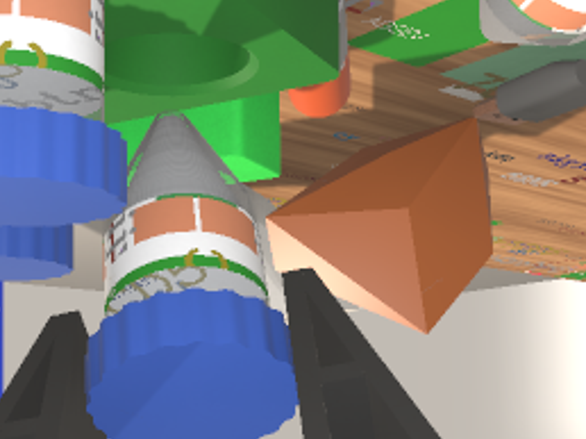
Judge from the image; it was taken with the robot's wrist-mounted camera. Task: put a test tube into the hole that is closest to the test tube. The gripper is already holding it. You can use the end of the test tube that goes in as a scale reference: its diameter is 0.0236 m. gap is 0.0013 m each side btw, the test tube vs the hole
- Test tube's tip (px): [170, 123]
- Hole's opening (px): [171, 67]
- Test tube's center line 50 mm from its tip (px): [193, 378]
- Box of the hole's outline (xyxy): [91, 37, 249, 93]
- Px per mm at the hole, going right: 6.1
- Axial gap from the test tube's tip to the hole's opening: 9.3 mm
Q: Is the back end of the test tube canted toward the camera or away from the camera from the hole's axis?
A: Toward
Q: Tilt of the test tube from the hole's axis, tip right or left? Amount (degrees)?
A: Left, 3°
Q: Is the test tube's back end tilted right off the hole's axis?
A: Yes
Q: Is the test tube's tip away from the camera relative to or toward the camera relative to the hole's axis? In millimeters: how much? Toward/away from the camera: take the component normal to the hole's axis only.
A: Away, 0.3 mm
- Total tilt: 30°
